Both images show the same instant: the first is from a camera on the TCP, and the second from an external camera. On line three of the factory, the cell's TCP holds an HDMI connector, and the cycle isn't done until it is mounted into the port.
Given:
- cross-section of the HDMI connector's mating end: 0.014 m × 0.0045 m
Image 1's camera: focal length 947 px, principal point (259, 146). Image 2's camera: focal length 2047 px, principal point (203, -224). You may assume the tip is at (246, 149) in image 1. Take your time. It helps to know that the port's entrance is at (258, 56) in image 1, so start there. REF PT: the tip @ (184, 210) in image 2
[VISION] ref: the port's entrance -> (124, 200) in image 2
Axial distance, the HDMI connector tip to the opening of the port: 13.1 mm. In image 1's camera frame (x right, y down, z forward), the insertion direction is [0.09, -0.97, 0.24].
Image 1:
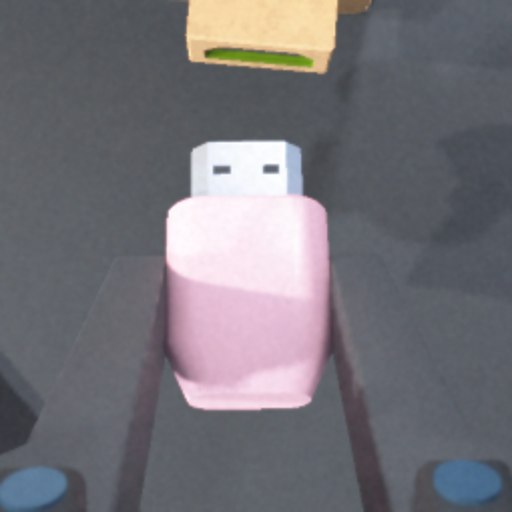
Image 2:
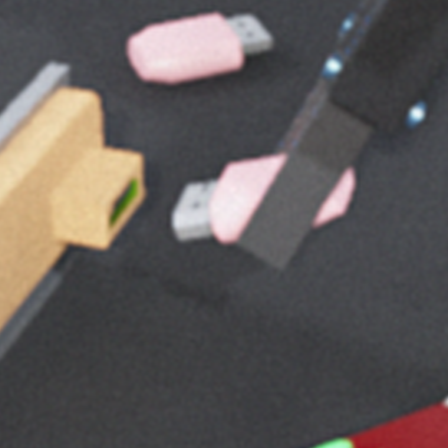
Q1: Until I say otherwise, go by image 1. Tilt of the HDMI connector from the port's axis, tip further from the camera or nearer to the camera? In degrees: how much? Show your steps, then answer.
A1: If it were straight, the HDMI connector would be seen about 76° from end-on
It's seen about 60° from end-on
Its rear end leans 76 - 60 = 16° nearer to the camera, so its tip points further from the camera
Final answer: 16° further
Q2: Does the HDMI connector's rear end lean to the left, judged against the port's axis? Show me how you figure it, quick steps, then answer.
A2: Tip at (246, 149)
30 mm back along its center line: (249, 375)
If it were straight, that would be at (224, 385)
The difference has a component of 23.1 px to the right
At about 8.47 px/mm, that's 23.1 / 8.47 = 2.7 mm
Its rear end leans asin(2.7 / 30) = 5° that way, so its tip points to the left
Final answer: no
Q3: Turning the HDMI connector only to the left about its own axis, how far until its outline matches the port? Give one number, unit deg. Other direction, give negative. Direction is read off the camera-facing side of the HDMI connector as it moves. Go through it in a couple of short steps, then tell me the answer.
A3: Across its tip, its midline runs from (192, 150) to (300, 148)
Matched to the port, that would run from (192, 149) to (300, 149)
So it's rolled about 2° to the left
Final answer: -2
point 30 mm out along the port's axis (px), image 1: (238, 279)
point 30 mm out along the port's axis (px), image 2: (267, 225)
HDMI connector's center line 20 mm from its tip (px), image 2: (279, 195)
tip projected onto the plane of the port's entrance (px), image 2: (122, 199)
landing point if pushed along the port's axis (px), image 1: (255, 55)
